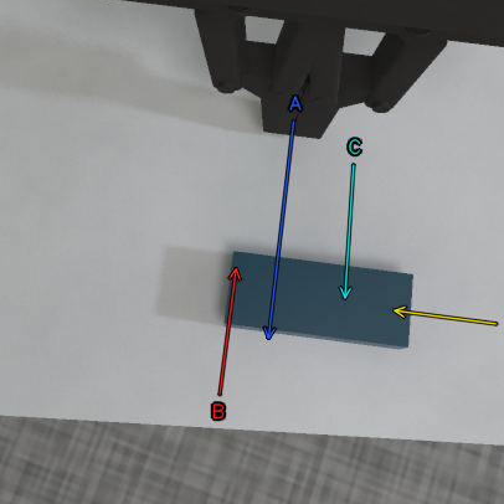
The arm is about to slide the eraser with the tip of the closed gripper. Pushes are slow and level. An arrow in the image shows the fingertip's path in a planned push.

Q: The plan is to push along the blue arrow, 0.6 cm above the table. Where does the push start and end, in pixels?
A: From (293, 120) to (268, 338)

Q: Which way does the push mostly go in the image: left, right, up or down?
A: down

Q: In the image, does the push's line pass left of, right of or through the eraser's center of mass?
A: Left of it

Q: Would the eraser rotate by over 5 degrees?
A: Yes.
